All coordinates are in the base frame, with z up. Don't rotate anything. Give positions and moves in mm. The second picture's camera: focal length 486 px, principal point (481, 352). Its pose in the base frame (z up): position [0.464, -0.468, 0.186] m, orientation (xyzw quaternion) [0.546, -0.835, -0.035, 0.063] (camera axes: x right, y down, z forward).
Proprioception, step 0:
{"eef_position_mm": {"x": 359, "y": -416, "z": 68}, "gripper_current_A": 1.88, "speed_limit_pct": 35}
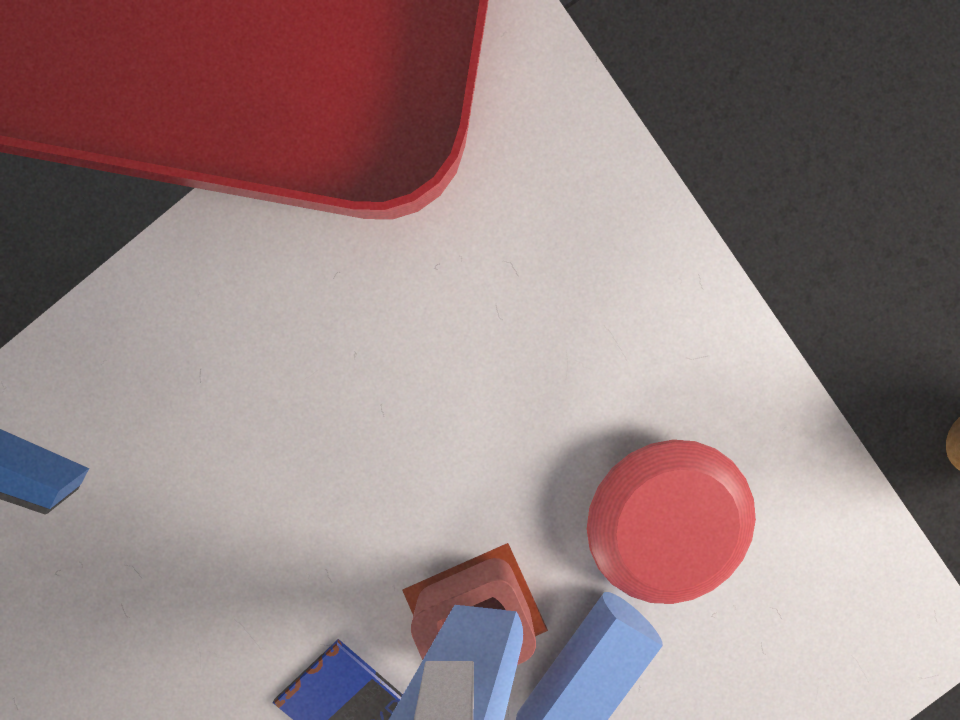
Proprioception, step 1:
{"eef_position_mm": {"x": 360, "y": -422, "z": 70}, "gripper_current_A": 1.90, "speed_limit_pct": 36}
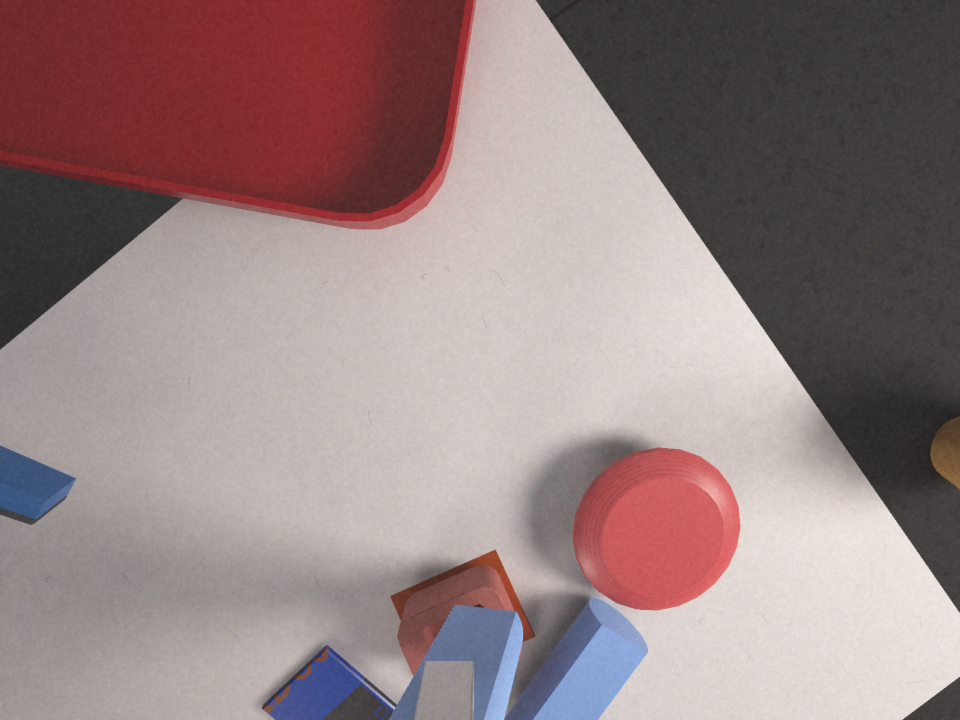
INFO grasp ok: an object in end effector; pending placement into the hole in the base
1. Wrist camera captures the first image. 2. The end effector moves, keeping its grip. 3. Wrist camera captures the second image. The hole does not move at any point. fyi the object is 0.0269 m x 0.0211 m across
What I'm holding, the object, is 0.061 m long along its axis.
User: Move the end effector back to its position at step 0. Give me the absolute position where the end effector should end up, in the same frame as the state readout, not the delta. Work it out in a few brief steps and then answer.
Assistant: Now at {"x": 360, "y": -422, "z": 70}
Move by {"x": -1, "y": 6, "z": -2}
x: 360 - 1 = 359
y: -422 + 6 = -416
z: 70 - 2 = 68
=> {"x": 359, "y": -416, "z": 68}
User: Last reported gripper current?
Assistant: 1.90 A
